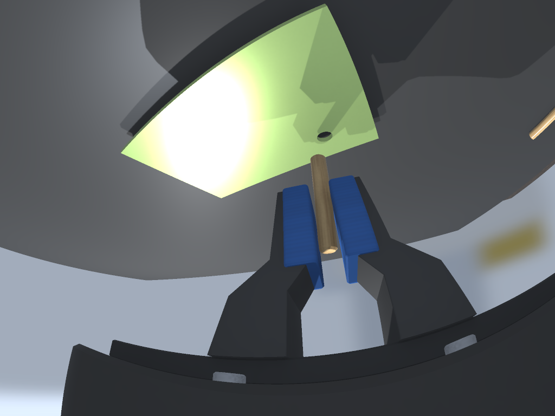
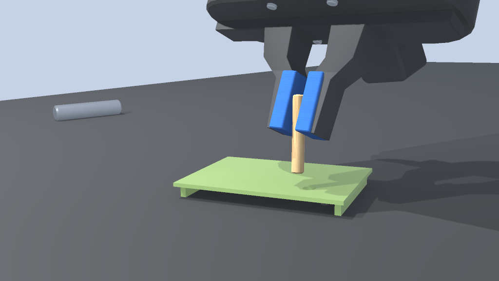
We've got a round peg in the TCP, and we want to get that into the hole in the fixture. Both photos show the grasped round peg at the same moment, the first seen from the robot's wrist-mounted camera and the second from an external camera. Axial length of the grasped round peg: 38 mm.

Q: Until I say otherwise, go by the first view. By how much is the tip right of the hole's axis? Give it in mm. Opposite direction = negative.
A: -4.8
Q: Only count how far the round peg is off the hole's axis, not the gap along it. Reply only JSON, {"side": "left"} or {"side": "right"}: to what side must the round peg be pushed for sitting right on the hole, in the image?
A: {"side": "right"}
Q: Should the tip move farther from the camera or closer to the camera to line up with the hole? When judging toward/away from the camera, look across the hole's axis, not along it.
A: Closer
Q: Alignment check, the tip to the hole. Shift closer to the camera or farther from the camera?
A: Closer
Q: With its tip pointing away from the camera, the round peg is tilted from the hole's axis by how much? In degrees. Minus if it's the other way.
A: 8
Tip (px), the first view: x=317, y=158
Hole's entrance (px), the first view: x=324, y=136
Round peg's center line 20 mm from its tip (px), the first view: x=323, y=202
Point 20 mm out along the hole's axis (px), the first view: x=336, y=180
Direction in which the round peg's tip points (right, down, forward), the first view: [0.00, -0.88, 0.47]
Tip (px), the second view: x=297, y=173
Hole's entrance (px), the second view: x=309, y=188
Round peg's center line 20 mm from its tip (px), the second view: x=298, y=131
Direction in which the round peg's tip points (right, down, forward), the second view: [-0.01, 1.00, 0.05]
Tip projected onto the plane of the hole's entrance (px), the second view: x=297, y=187
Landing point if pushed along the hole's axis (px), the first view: x=314, y=143
